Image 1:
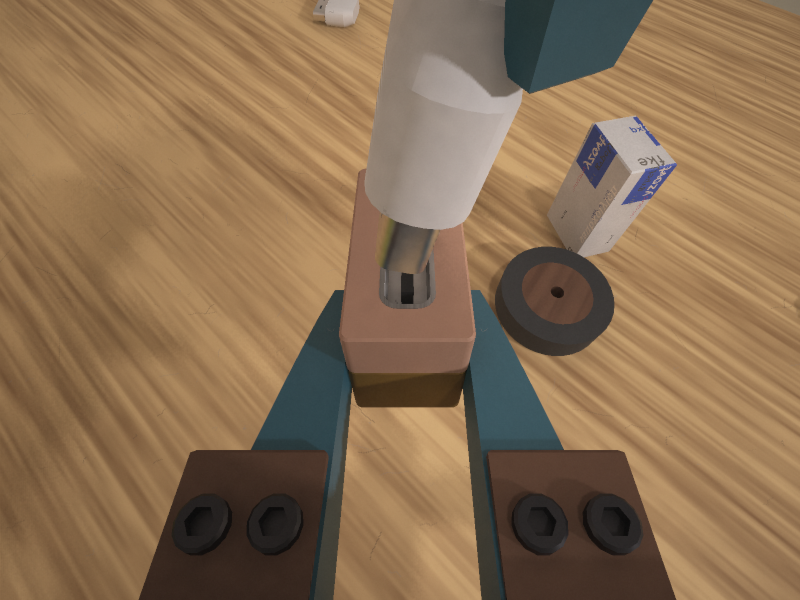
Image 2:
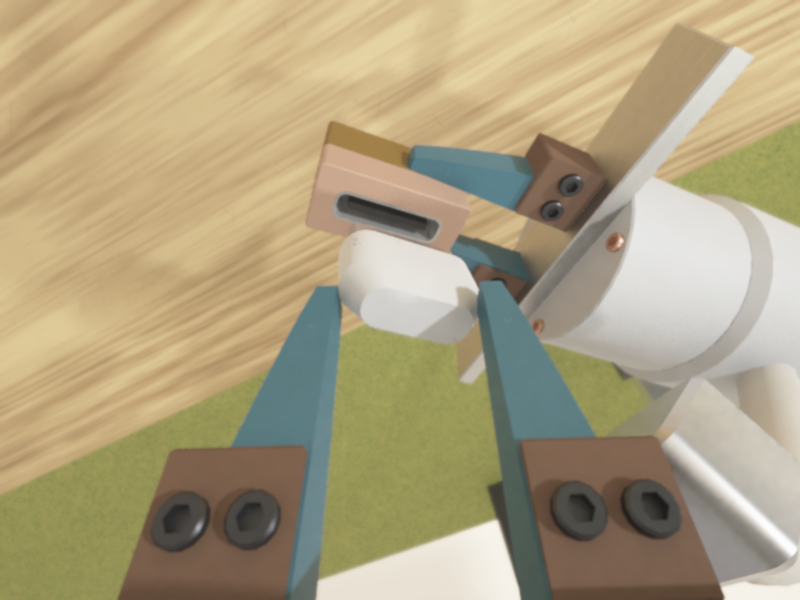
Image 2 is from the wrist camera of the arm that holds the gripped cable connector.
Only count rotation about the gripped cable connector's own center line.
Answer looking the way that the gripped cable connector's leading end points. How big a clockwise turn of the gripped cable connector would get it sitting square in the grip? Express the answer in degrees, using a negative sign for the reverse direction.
-23
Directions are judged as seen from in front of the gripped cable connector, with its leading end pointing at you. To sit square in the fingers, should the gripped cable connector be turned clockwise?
yes
